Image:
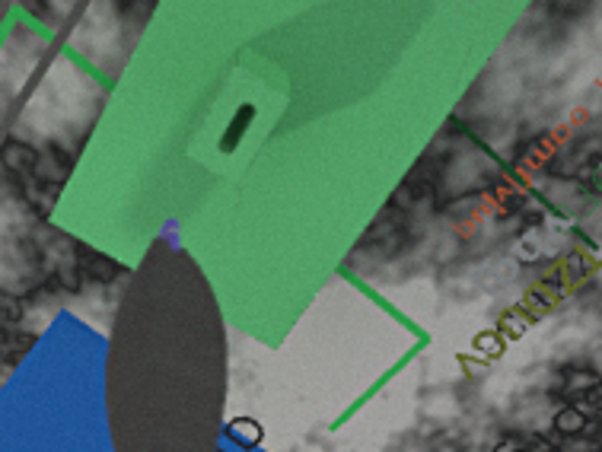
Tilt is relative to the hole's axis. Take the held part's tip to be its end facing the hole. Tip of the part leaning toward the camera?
Yes
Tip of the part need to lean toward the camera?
No
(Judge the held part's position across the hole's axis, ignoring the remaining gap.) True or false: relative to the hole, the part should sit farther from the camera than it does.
False
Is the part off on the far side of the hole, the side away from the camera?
Yes
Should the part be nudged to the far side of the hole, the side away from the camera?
No
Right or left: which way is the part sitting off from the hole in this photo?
left
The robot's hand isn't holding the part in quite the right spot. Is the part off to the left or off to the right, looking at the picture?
It's off to the left.
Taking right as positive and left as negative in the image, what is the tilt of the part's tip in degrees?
-8°
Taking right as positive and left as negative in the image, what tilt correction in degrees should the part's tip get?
8°
